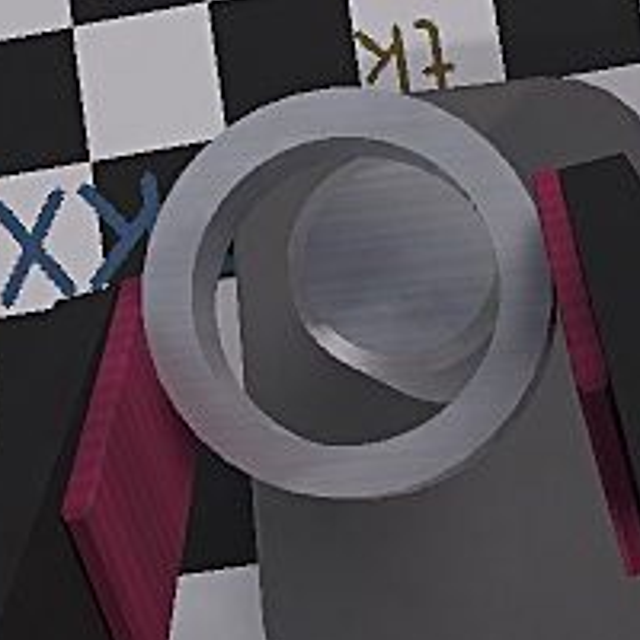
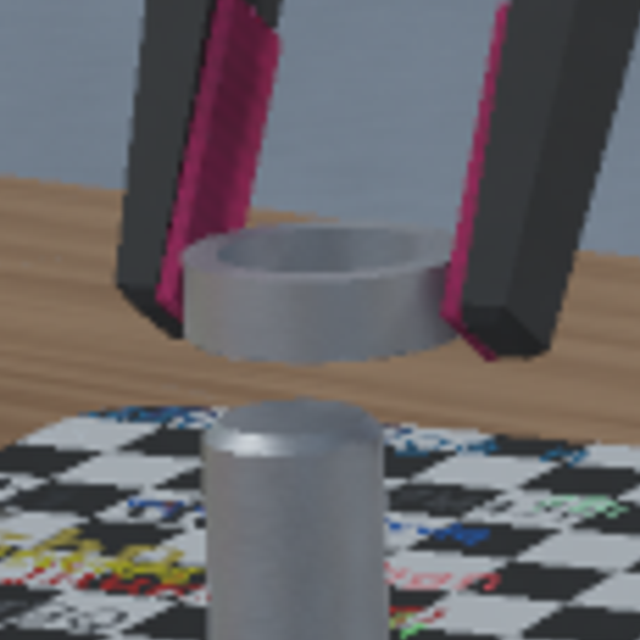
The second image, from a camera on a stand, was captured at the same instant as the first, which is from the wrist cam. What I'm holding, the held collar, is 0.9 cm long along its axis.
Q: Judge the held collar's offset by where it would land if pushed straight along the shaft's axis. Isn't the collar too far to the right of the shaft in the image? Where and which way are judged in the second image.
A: Yes
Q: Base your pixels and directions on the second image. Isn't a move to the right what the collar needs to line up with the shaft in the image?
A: No
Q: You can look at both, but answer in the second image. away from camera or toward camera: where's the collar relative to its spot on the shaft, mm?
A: away from camera, 3 mm
